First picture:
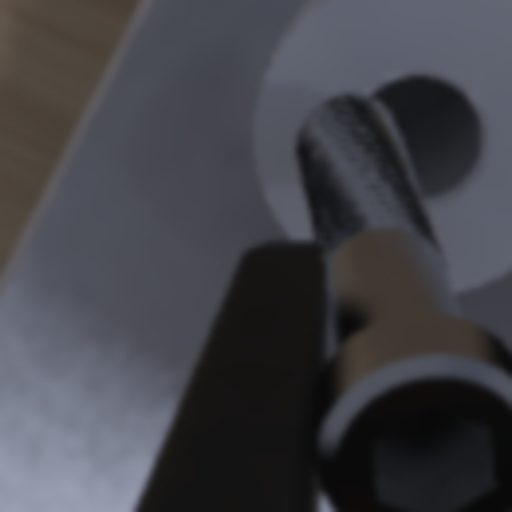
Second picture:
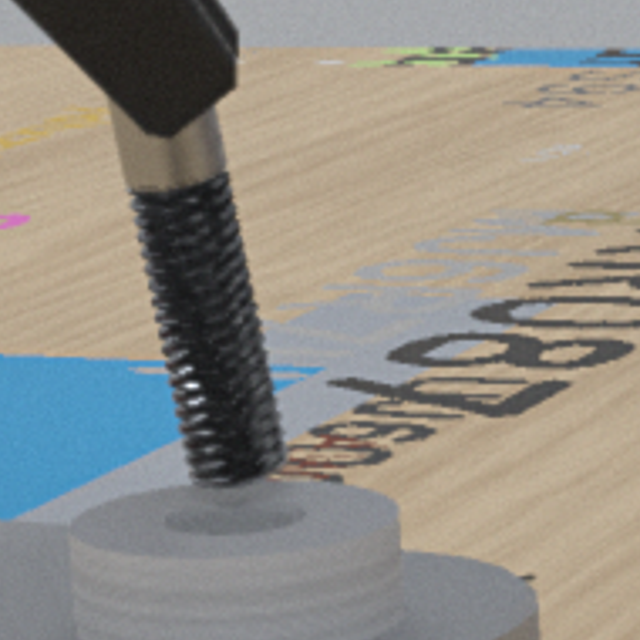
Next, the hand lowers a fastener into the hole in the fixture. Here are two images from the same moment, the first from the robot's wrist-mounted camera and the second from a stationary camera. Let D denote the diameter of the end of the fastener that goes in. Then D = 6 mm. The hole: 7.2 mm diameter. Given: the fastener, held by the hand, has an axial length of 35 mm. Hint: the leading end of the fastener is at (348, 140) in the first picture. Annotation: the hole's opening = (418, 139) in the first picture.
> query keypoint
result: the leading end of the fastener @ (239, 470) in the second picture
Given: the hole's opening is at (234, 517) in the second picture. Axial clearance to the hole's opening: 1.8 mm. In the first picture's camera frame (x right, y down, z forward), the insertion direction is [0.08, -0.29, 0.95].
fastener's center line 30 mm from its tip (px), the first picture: (418, 407)
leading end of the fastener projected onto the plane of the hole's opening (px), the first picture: (349, 132)
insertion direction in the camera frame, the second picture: [0.05, 0.98, 0.18]

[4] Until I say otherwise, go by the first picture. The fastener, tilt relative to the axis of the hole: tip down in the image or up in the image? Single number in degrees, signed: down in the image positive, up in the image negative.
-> -8

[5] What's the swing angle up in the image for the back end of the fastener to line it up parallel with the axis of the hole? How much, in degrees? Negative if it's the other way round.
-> 8

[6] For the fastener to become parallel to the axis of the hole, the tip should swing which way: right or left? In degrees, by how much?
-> right, 8°

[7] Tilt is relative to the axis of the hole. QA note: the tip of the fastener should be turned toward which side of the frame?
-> Right
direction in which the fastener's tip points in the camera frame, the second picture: [0.19, 0.93, 0.31]
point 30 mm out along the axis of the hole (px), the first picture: (414, 310)

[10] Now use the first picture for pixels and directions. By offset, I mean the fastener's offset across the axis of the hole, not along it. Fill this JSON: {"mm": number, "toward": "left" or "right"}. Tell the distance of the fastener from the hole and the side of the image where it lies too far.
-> {"mm": 3.8, "toward": "left"}

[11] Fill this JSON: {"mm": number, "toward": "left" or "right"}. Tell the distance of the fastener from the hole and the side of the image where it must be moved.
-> {"mm": 3.8, "toward": "right"}

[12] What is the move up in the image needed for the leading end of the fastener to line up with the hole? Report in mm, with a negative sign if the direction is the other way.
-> -0.3
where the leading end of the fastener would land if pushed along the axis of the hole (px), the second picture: (241, 501)
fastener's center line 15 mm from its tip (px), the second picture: (186, 222)
